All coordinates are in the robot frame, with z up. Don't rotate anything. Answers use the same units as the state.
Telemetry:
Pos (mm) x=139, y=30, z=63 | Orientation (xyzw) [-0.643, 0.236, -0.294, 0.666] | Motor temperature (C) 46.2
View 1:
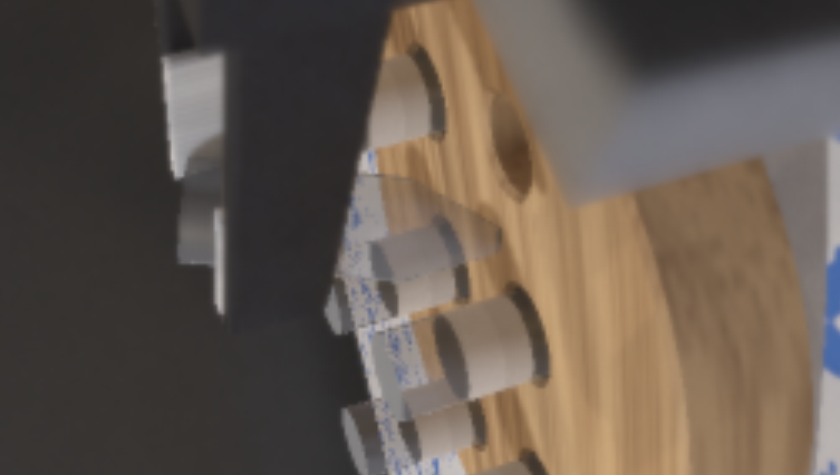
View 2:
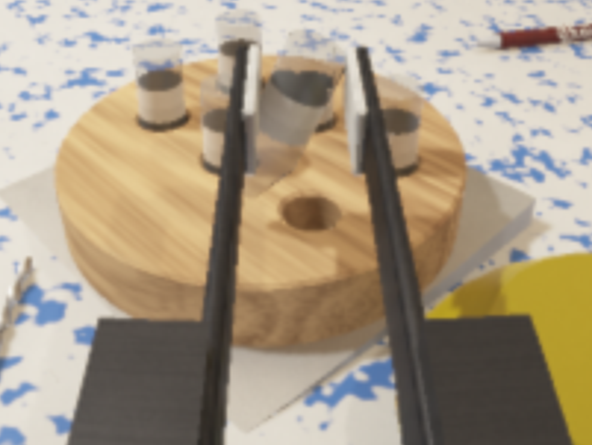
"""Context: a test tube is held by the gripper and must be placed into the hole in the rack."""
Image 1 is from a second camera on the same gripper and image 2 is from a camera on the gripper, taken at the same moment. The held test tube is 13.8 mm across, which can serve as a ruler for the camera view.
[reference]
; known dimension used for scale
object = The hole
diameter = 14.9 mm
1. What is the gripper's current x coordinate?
139 mm
